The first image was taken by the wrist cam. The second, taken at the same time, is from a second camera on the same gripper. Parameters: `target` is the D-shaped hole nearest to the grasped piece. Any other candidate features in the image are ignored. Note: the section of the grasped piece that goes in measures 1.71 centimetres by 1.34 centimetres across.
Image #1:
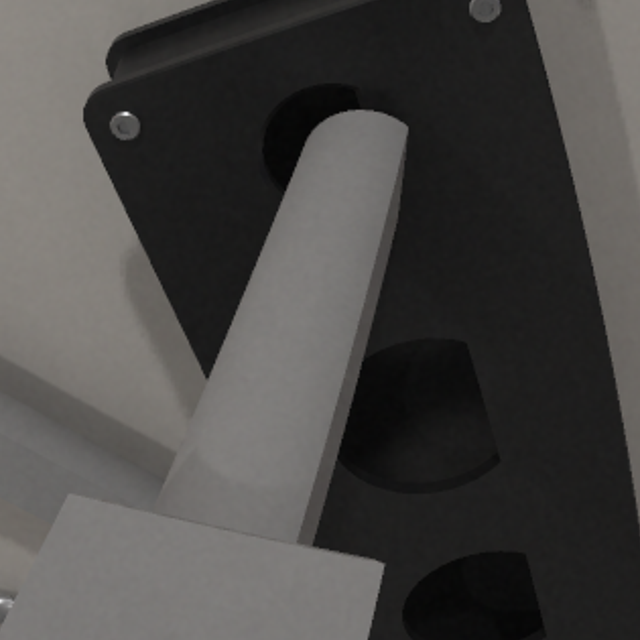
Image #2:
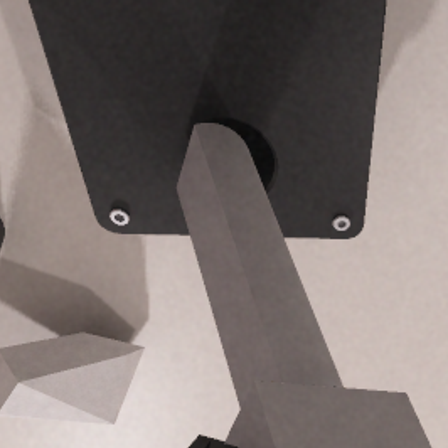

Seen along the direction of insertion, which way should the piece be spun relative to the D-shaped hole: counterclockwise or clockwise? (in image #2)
It should be spun counterclockwise.

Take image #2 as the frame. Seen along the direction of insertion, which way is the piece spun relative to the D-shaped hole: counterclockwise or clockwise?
It's spun clockwise.

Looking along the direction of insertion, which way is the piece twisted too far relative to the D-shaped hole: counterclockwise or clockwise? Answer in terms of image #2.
clockwise

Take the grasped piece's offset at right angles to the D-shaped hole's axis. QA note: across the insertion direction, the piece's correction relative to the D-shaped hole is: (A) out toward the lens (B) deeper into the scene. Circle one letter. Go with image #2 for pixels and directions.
B

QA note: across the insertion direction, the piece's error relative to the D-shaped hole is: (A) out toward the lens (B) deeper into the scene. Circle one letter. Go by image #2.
A

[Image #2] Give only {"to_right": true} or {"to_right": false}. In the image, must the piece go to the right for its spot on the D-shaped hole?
{"to_right": true}

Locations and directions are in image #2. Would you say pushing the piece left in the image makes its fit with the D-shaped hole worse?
Yes

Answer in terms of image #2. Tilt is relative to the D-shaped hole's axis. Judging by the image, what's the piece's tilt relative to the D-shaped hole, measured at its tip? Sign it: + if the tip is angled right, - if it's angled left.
-13°

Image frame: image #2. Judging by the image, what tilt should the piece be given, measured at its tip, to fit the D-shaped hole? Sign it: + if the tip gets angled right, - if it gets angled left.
13°

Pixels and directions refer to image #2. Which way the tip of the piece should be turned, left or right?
It should be turned to the right.
